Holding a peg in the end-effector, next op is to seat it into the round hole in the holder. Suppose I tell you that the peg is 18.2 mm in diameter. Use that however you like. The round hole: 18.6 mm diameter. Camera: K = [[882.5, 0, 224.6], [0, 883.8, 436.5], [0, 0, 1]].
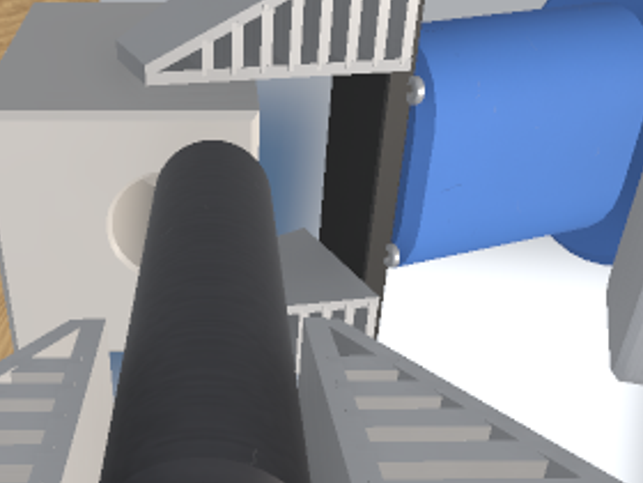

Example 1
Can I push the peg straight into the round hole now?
No. Tilt the peg's tail end 5.0 degrees away from the viewer, pivoting on its tip. Move the peg 7 mm to the left and 10 mm away from the viewer. Then guide it straight in.
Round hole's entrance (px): (166, 228)
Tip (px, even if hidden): (212, 196)
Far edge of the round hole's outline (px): (165, 277)
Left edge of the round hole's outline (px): (111, 227)
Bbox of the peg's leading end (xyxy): [163, 146, 262, 243]
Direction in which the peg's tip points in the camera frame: [0.00, -0.56, 0.83]
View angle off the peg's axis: 19.1 degrees
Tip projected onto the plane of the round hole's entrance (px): (212, 176)
